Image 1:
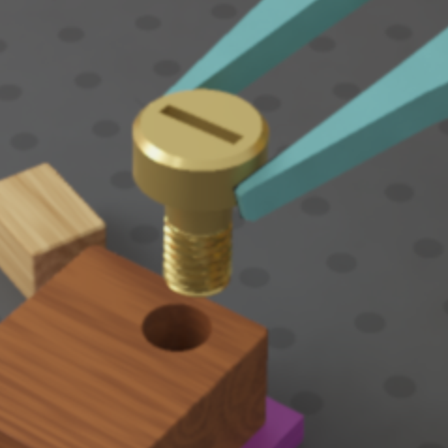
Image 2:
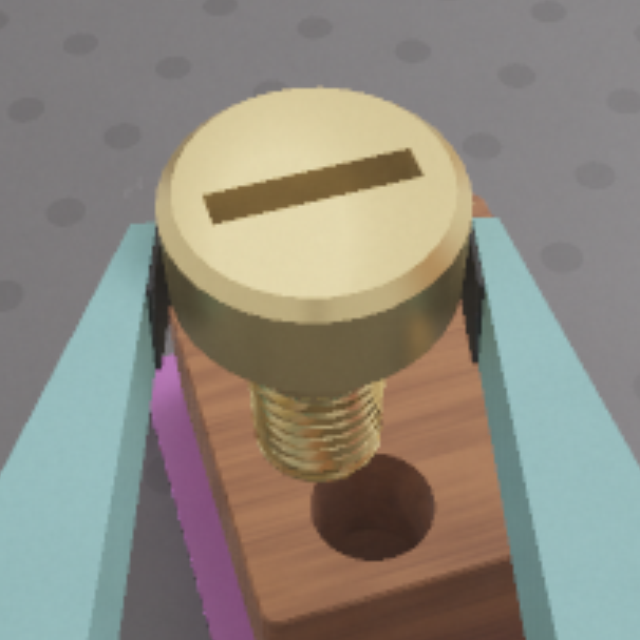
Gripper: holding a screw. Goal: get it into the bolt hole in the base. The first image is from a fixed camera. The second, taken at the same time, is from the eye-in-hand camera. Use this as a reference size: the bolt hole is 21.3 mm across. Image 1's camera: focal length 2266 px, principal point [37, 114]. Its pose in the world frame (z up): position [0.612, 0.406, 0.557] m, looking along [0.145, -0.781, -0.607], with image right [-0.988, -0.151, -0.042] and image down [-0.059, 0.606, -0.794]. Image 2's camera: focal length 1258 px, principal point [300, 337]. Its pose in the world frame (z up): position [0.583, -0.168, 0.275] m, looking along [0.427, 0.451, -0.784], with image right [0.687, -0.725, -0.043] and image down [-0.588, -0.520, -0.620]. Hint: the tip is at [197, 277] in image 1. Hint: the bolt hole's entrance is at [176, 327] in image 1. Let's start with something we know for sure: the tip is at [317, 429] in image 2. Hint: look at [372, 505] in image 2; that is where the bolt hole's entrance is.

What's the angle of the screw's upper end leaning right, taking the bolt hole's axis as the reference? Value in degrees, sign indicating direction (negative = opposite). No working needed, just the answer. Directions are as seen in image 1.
+1

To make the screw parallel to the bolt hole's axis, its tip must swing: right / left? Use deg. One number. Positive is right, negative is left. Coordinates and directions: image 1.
+1

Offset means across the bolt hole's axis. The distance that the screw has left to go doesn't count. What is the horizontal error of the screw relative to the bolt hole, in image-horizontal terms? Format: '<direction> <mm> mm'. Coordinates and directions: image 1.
right 6 mm

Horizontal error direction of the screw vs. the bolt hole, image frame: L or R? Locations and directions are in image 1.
R

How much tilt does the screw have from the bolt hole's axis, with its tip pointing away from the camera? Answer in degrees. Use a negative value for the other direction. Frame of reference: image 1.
-2

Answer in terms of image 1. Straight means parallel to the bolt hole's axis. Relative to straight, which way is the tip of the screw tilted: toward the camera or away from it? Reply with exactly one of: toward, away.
toward

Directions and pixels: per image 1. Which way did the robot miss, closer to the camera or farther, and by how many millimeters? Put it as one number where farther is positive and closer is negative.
-6 mm

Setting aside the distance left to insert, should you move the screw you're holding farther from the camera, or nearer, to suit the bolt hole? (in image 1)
Farther
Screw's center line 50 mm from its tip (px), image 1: [200, 138]
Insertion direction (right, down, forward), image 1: [0.04, 0.79, 0.61]
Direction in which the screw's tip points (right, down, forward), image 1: [0.02, 0.82, 0.57]
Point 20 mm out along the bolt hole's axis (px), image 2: [372, 440]
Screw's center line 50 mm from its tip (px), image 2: [313, 213]
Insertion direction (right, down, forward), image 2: [0.04, 0.62, 0.78]
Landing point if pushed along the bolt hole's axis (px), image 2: [322, 513]
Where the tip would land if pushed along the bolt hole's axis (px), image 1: [197, 341]

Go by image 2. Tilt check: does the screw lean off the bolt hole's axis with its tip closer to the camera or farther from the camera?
Farther

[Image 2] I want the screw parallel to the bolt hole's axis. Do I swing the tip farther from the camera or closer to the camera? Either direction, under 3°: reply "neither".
neither
